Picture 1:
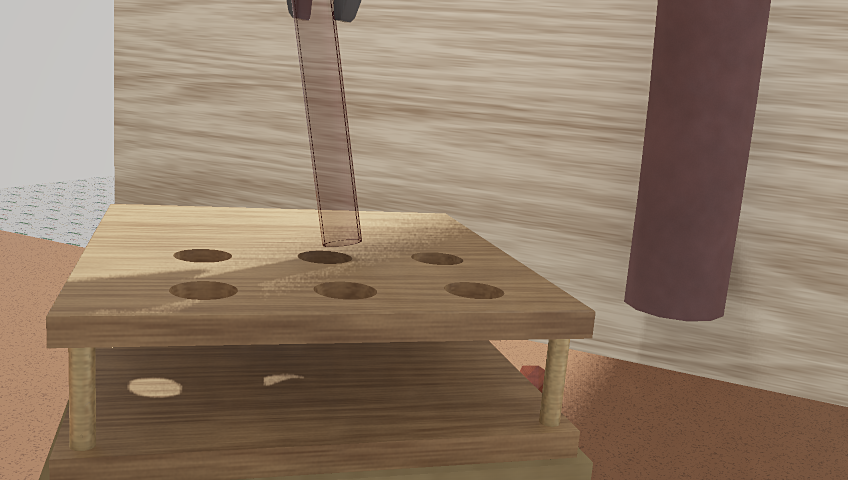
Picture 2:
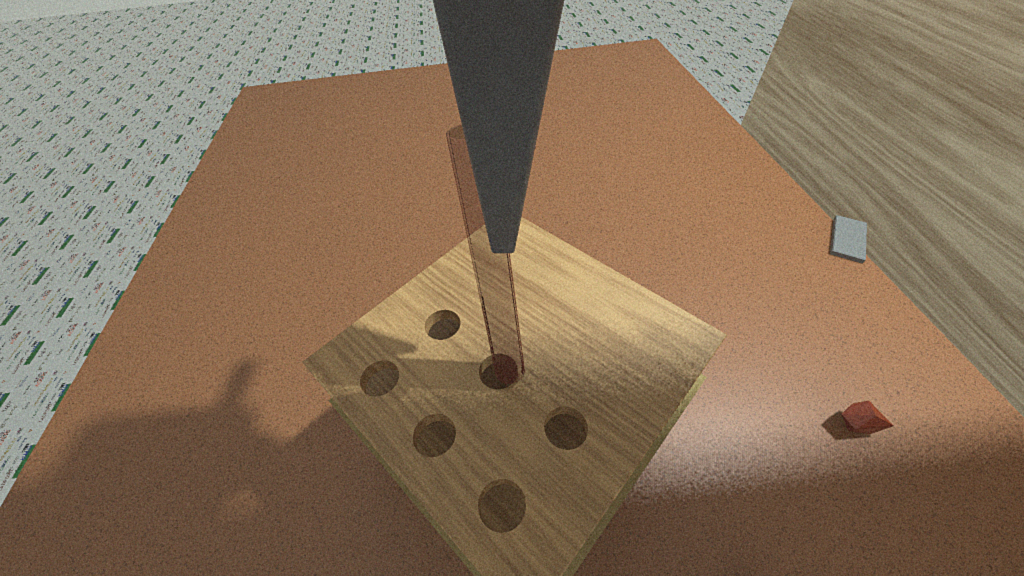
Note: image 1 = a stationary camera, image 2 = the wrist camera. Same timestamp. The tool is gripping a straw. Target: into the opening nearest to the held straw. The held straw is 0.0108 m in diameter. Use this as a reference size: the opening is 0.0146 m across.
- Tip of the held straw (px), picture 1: [342, 243]
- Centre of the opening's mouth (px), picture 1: [324, 257]
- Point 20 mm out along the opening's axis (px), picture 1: [329, 182]
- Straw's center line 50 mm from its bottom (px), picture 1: [319, 53]
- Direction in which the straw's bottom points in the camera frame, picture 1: [0.10, 0.98, 0.16]
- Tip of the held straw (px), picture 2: [510, 371]
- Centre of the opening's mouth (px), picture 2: [498, 370]
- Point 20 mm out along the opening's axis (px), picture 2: [494, 343]
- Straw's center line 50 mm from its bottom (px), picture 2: [491, 261]
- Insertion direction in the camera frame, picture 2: [0.05, 0.63, 0.78]
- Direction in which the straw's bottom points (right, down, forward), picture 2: [0.11, 0.75, 0.65]
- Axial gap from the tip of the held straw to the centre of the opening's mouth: 3.6 mm
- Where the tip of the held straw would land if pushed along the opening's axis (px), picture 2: [510, 375]
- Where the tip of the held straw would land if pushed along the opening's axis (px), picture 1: [341, 256]
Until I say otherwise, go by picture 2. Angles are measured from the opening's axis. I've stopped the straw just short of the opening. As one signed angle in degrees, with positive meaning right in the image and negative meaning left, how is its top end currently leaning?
-2.0°
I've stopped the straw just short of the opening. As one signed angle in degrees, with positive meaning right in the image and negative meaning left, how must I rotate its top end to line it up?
2.0°
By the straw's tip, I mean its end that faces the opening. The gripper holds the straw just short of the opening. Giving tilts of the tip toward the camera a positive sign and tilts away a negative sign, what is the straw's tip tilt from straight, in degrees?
+10.6°
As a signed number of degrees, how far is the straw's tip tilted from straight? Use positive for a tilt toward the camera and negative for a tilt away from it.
+10.6°
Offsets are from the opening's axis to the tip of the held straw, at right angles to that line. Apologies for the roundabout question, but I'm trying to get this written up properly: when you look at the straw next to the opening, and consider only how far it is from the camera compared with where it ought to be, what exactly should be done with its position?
Move it farther from the camera
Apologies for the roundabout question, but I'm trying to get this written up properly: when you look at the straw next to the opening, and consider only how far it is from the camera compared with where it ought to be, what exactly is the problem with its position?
It's too close to the camera
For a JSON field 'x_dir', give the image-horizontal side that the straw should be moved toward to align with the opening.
left
